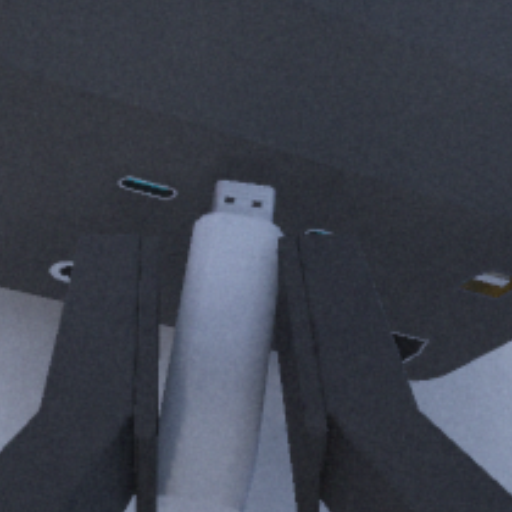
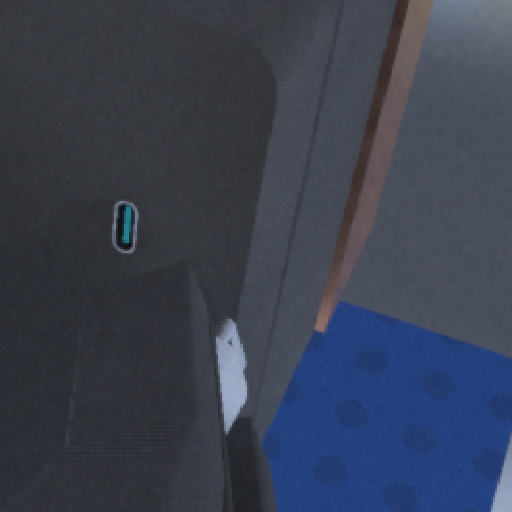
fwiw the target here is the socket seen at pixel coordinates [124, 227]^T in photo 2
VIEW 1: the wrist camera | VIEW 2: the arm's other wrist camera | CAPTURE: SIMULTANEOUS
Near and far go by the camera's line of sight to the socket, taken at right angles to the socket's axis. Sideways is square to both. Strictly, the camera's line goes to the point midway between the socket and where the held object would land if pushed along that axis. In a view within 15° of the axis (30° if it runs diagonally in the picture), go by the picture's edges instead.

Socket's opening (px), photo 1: x=147, y=188
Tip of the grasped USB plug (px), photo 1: x=245, y=187
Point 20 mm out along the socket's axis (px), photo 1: x=140, y=307
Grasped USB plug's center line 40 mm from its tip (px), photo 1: x=201, y=474
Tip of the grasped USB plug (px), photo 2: x=233, y=343
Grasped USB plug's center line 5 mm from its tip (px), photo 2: x=221, y=362
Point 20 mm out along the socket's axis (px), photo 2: x=63, y=309
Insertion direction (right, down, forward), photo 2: [0.40, -0.57, 0.72]
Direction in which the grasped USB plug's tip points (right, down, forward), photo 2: [0.40, -0.45, 0.80]
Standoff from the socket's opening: 0.95 cm
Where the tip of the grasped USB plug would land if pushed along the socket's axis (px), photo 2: x=255, y=302
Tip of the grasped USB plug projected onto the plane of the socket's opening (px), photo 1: x=246, y=129
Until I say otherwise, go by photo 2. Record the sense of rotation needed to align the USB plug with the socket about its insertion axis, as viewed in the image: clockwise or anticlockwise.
clockwise
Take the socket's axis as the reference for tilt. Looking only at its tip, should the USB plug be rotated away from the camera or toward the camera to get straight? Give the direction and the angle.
Toward the camera, 7°
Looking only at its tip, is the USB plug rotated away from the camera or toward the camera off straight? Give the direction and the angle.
Away from the camera, 7°
